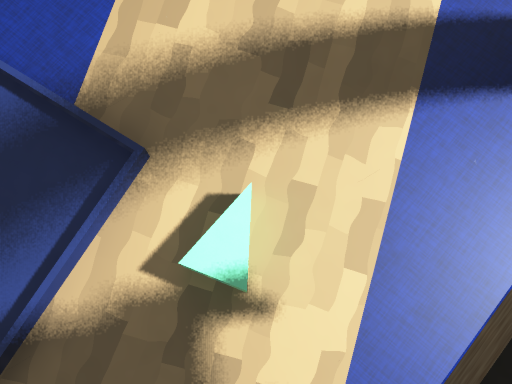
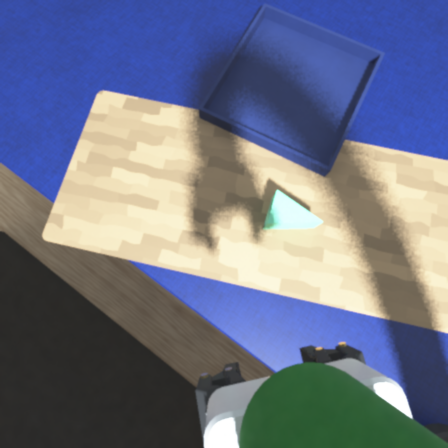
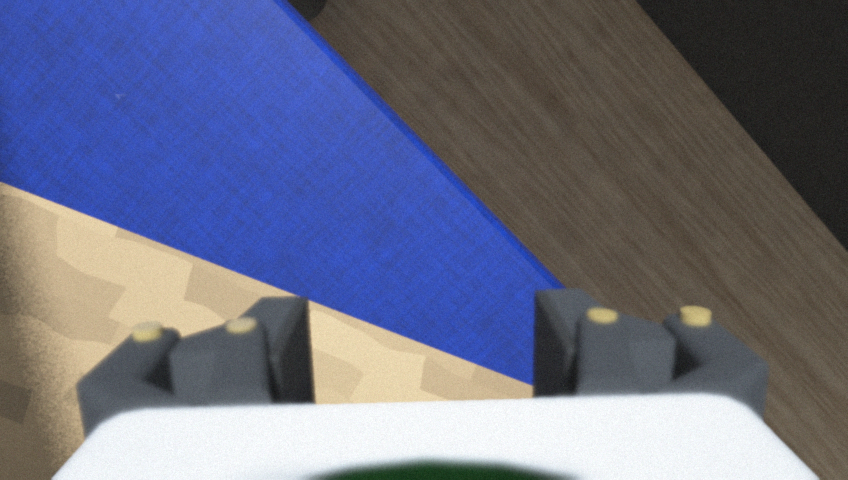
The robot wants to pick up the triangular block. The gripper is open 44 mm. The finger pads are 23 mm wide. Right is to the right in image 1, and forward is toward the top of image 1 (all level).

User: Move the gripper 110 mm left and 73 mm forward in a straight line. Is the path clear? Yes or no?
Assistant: Yes
